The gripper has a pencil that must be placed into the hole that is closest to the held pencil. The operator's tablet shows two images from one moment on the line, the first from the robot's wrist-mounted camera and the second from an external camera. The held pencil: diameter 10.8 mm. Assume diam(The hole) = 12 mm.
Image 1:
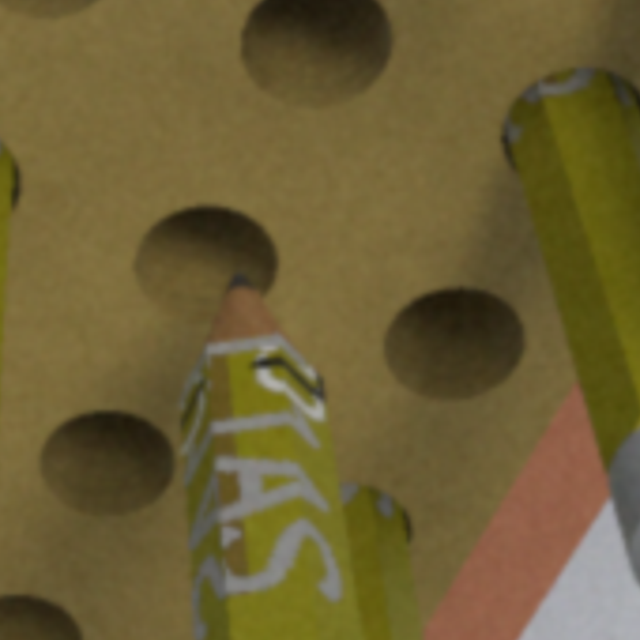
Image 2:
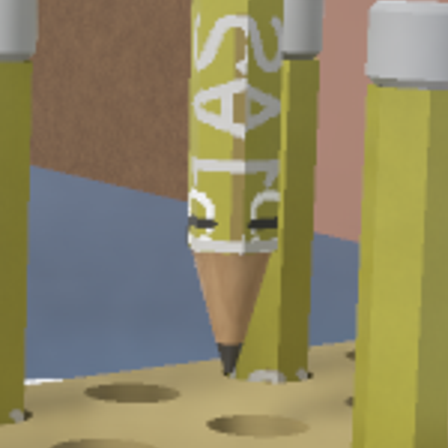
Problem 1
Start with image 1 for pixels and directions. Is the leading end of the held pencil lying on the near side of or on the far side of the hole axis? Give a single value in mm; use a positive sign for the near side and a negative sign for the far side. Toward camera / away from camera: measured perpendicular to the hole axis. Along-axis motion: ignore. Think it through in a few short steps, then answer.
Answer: Image 1: leading end at (238, 277), hole at (206, 265)
Image 2: leading end at (229, 372), hole at (257, 425)
Let g be the gap along the axis, d the offset away from image 1's camera, and s the offset to the right in image 1
s ≈ 2.6 mm
In image 1 it looks 1.2 mm out along the axis: 0.58 g + 0.82 d - 0.01 s = 1.2
In image 2 it looks 6.0 mm out along the axis: 0.98 g + 0.2 d + 0.07 s = 6.0
Solving: g = 6.6 mm, d = -3.2 mm
=> +3.2
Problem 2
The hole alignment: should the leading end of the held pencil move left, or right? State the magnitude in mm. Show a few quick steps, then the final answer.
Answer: Leading end at (238, 277), hole at (206, 265)
Gap along the axis ≈ 6.6 mm
Pushed straight in, it lands at (234, 231)
Its miss has a component of 31.1 px right
Scale that way ≈ 12.09 px/mm
Offset = 31.1 / 12.09 = 2.6 mm
=> Left, 2.6 mm
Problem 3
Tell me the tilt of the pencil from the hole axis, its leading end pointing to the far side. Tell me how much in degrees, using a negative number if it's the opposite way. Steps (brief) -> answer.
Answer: Leading end at (238, 277)
30 mm back along its center line: (266, 529)
If it were straight, that would be at (261, 531)
The difference has a component of 1.7 px to the near side
At about 11.12 px/mm, that's 1.7 / 11.12 = 0.2 mm
Its rear end leans asin(0.2 / 30) = 0° that way
=> 0
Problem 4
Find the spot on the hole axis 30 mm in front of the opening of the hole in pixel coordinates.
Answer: (222, 505)
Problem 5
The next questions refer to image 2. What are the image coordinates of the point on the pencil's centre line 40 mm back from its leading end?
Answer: (237, 21)
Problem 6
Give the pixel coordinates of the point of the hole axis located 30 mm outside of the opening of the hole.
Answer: (267, 168)
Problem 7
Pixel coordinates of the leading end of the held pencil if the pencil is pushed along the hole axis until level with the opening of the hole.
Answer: (227, 428)
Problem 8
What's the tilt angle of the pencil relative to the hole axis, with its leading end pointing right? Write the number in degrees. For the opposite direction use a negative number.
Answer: +1
